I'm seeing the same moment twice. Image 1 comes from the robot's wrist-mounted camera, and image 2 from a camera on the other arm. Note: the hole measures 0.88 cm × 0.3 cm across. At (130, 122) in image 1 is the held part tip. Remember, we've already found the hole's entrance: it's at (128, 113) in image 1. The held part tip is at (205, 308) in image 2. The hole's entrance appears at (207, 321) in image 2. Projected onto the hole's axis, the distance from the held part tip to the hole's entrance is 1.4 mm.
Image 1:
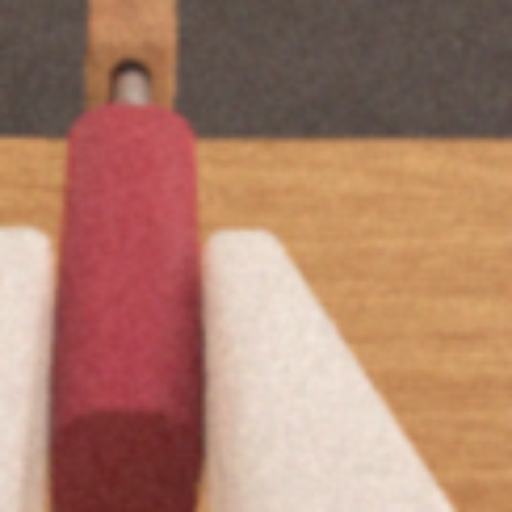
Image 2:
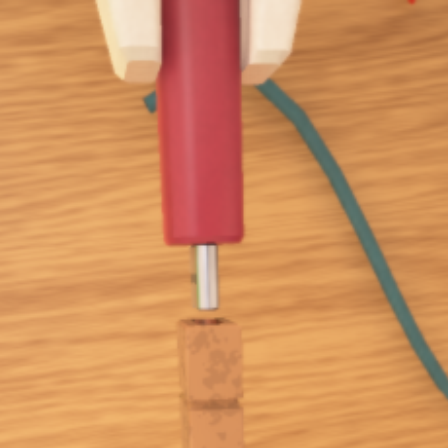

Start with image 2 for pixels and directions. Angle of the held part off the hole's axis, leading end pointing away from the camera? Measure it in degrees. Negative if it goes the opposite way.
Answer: 0

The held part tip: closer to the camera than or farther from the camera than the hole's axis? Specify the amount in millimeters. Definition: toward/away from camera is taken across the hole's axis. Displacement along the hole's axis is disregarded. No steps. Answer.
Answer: closer, 0.1 mm
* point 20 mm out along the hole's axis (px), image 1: (125, 277)
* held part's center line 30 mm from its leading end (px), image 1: (126, 399)
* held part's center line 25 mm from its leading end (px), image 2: (196, 62)
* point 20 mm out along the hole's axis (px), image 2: (200, 130)
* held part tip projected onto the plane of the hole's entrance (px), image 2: (205, 321)
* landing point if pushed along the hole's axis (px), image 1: (131, 112)
